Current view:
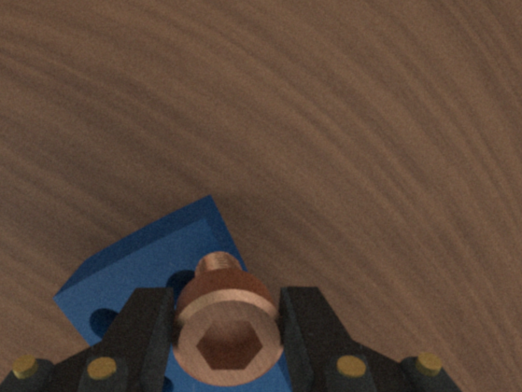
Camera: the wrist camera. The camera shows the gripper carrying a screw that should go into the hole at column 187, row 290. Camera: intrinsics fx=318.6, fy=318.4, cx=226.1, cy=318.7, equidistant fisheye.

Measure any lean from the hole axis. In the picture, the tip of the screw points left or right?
left

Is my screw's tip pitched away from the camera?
Yes.

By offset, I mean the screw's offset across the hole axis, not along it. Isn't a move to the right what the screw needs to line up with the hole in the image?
No

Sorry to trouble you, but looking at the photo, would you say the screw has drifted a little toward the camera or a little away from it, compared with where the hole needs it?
toward
